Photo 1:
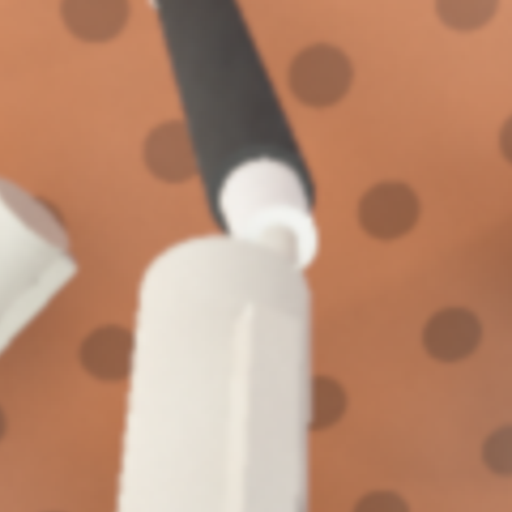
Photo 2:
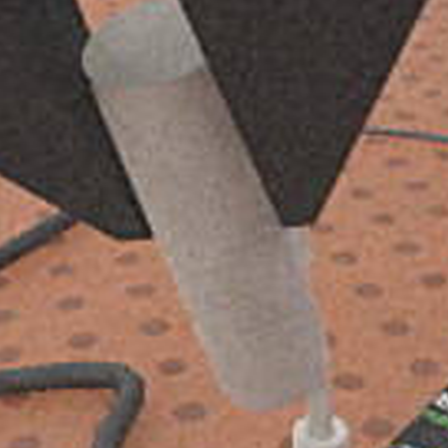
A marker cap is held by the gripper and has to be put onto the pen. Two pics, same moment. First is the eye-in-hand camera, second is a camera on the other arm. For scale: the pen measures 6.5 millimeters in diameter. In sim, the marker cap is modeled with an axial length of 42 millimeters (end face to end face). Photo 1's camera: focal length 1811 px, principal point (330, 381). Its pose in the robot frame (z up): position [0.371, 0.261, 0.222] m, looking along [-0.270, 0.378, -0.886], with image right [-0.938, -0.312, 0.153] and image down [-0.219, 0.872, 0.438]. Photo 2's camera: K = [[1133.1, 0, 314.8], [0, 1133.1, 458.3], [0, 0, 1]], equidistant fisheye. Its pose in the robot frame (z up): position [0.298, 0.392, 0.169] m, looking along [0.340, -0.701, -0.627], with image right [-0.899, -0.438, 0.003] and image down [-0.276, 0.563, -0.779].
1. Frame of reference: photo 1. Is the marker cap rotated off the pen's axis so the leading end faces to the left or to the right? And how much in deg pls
right, 13°
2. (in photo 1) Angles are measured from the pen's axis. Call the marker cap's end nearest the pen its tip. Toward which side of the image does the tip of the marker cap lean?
Right
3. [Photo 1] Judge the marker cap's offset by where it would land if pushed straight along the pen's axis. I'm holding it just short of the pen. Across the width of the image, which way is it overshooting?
To the left.
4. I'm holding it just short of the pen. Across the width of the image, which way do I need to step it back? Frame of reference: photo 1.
To the right.
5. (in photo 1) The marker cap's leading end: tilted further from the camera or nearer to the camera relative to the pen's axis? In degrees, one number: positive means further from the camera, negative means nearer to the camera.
-18
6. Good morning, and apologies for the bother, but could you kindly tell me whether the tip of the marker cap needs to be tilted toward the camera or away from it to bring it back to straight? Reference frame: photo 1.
Away
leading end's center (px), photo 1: (225, 296)
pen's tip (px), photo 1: (288, 275)
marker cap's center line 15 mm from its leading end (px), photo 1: (216, 454)
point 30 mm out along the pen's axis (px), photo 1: (357, 475)
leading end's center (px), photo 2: (273, 365)
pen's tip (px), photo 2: (320, 383)
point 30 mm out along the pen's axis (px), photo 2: (322, 113)
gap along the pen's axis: 2.2 mm
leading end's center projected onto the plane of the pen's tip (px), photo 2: (274, 382)
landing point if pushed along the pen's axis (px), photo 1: (222, 284)
